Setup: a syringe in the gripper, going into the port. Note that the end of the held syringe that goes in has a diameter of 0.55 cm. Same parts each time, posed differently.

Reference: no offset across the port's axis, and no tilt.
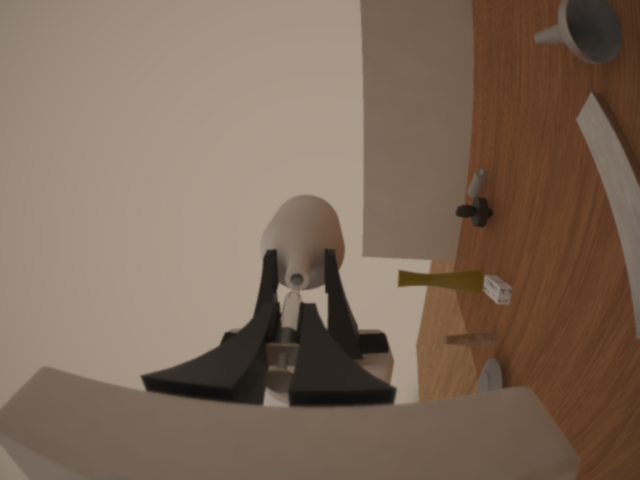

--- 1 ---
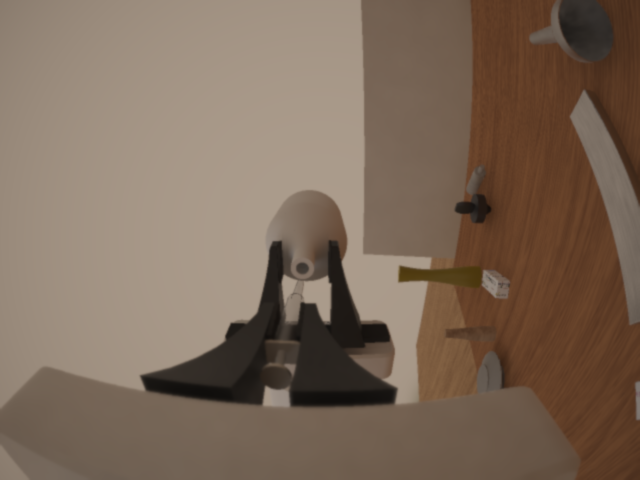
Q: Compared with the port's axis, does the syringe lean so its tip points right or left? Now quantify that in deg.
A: Right, 2°

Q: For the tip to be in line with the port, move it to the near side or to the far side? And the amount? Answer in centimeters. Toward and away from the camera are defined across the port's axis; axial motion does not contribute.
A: Near side, 0.45 cm
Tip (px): (300, 283)
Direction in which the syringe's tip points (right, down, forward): [0.04, -0.25, 0.97]

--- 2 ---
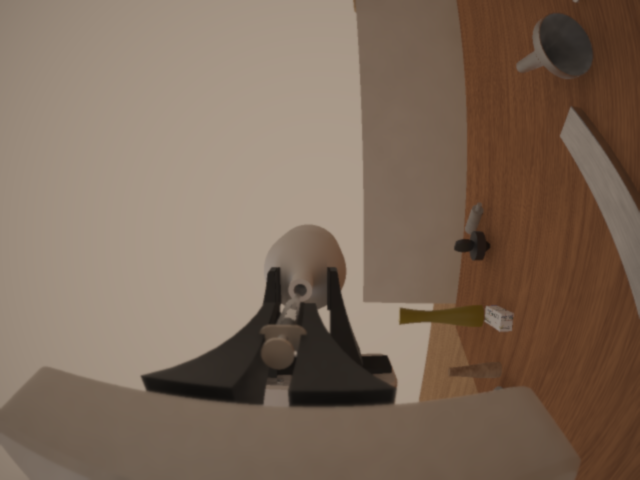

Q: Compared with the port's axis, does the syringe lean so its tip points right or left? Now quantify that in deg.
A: Right, 1°

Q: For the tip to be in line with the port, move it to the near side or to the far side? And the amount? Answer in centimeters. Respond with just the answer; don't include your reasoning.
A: Near side, 0.33 cm
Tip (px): (297, 297)
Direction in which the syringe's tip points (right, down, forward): [0.00, -0.04, 1.00]

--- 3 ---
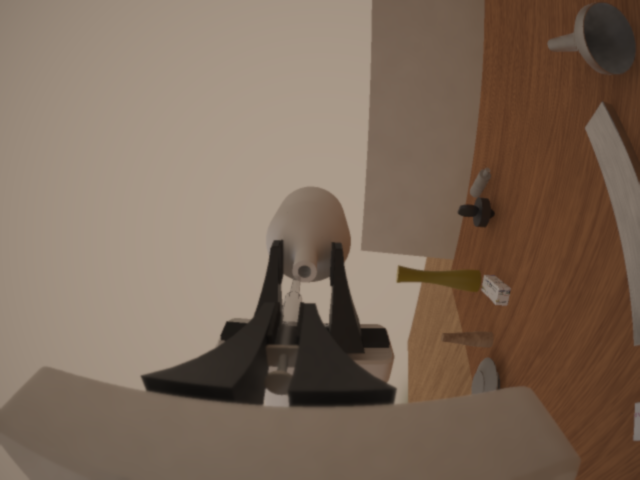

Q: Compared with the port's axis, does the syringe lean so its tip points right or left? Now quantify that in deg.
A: 0°

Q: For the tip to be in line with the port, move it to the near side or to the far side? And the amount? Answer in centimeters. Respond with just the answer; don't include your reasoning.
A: Near side, 0.38 cm
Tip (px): (296, 278)
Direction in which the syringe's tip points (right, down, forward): [0.00, -0.31, 0.95]

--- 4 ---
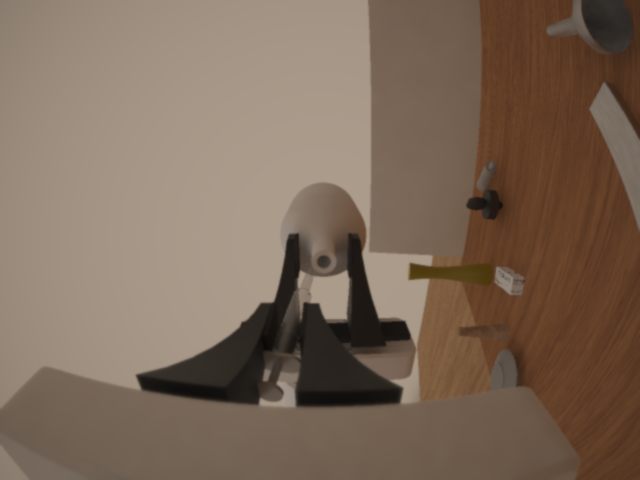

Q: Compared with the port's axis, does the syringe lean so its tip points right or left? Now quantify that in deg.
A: Right, 9°

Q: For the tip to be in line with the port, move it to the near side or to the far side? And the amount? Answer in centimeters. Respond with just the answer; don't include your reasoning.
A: Near side, 0.53 cm
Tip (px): (311, 271)
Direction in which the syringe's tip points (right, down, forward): [0.15, -0.43, 0.89]

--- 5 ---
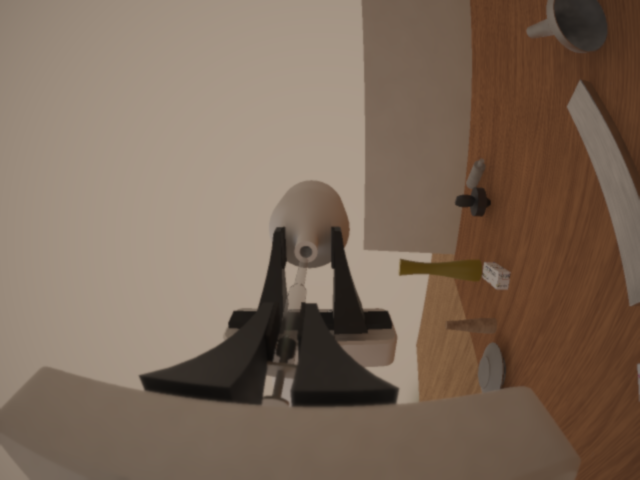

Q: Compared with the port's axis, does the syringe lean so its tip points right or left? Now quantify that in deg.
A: Right, 2°

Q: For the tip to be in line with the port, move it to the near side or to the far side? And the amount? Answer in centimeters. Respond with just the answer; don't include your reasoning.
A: Far side, 0.18 cm
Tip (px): (304, 260)
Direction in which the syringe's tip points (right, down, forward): [0.09, -0.59, 0.80]

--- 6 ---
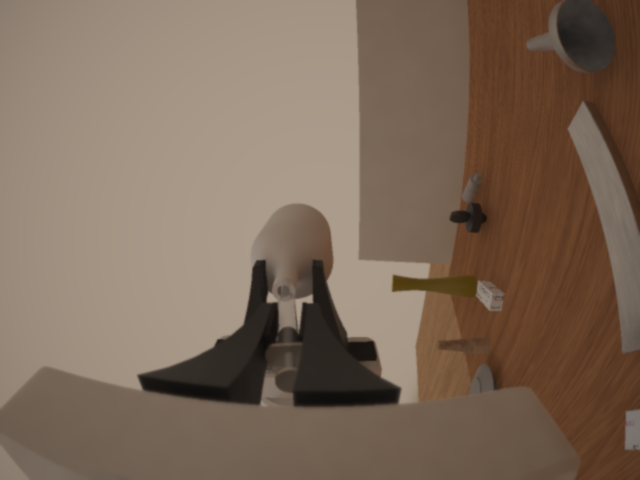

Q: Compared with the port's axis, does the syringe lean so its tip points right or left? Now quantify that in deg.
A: Left, 7°

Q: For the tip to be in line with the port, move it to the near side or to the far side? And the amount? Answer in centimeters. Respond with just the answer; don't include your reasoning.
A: Far side, 0.83 cm
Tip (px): (285, 280)
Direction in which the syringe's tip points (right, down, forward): [-0.12, -0.28, 0.95]

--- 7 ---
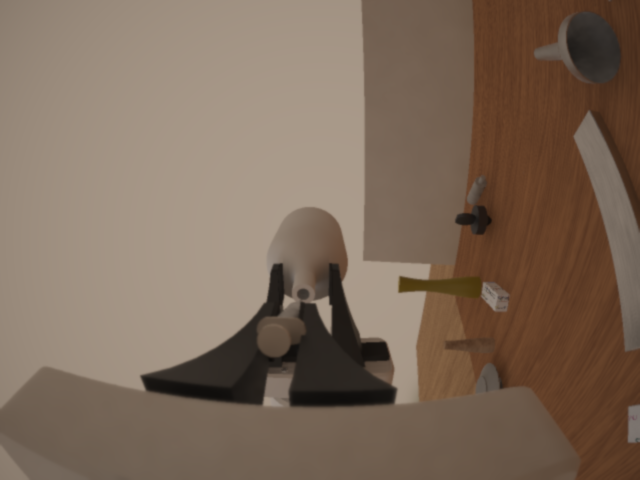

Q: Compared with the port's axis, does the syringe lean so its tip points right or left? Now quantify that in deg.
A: Right, 5°

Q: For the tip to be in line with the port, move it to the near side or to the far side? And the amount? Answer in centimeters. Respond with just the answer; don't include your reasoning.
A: Near side, 0.14 cm
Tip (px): (300, 303)
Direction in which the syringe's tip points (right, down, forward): [0.04, 0.06, 1.00]
